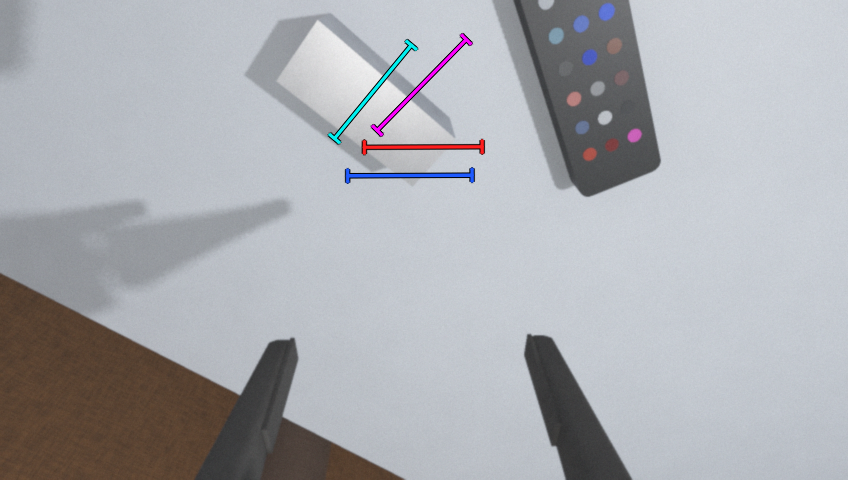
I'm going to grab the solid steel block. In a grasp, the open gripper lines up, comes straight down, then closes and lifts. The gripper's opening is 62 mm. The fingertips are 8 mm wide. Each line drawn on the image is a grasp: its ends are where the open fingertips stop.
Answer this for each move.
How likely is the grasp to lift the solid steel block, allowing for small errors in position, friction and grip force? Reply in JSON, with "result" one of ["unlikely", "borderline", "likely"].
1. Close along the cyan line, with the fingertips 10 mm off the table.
{"result": "likely"}
